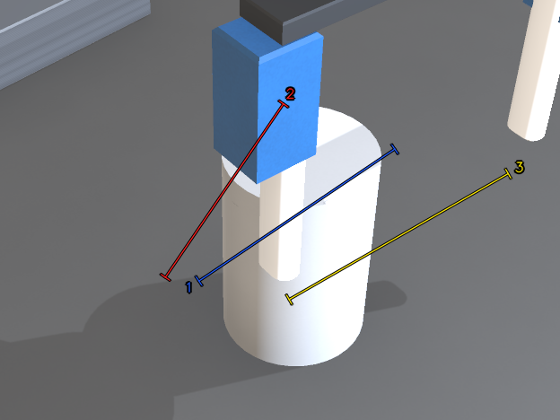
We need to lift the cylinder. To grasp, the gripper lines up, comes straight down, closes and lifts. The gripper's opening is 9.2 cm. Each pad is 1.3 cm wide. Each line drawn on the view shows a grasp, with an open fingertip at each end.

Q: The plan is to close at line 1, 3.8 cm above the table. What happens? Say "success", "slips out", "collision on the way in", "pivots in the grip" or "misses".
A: success
